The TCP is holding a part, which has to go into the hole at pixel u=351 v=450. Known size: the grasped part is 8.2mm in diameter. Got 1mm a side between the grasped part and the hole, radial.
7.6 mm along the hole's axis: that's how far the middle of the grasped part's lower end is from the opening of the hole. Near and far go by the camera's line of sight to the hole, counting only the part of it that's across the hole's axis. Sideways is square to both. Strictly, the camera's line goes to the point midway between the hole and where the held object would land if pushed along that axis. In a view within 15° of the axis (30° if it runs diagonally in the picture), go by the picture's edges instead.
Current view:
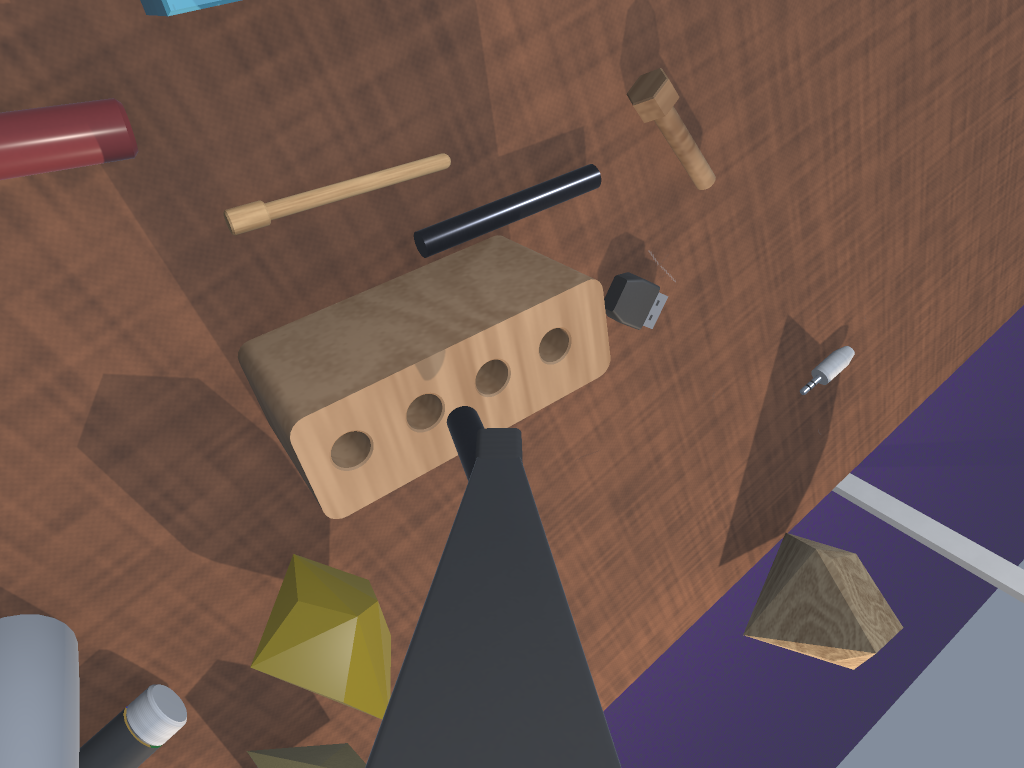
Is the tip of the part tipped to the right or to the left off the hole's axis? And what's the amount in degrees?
right, 15 degrees
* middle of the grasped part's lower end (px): (462, 420)
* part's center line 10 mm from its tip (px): (471, 441)
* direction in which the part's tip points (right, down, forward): [-0.28, -0.47, 0.84]
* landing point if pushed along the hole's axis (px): (448, 407)
